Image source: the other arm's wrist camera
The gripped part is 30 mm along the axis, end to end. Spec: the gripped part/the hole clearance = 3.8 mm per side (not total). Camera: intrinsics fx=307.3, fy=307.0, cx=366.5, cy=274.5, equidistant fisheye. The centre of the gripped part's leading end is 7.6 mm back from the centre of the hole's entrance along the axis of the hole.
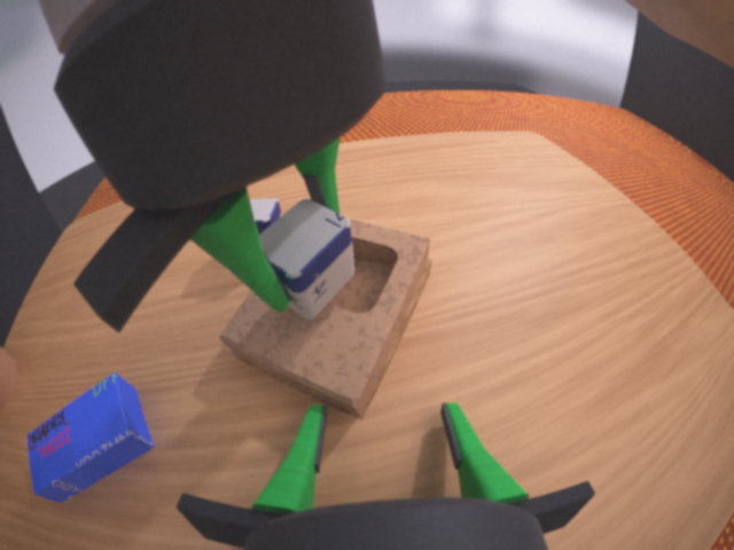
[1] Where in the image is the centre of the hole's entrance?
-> (354, 271)

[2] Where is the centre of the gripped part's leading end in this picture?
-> (313, 281)

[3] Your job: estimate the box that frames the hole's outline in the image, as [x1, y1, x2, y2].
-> [303, 233, 402, 318]

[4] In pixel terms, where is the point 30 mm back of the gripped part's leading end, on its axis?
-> (299, 232)

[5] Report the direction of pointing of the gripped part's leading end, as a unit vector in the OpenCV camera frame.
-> [0.01, 0.56, 0.83]

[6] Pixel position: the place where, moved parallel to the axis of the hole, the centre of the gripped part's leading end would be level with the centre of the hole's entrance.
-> (317, 291)

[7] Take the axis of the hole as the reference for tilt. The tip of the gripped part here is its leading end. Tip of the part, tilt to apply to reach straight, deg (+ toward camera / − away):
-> 3.4°

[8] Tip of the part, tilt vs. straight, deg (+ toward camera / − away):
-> -3.4°

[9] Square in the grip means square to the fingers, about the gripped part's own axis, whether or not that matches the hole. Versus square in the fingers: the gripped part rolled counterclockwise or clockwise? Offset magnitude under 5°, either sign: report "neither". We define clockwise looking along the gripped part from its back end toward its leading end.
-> Clockwise

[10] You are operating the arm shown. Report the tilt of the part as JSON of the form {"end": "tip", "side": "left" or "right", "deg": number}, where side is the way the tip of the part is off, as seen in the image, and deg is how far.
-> {"end": "tip", "side": "left", "deg": 3.8}

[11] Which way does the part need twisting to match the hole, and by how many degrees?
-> Counterclockwise, 12.2°

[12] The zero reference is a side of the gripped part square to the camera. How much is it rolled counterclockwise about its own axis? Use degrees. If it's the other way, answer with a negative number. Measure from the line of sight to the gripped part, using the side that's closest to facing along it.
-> 34.4

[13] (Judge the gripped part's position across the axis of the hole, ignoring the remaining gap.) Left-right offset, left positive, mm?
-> 18.2 mm

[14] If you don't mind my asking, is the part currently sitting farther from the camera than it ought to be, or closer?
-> closer

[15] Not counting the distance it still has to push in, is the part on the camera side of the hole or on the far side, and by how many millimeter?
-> On the camera side, 4.5 mm.
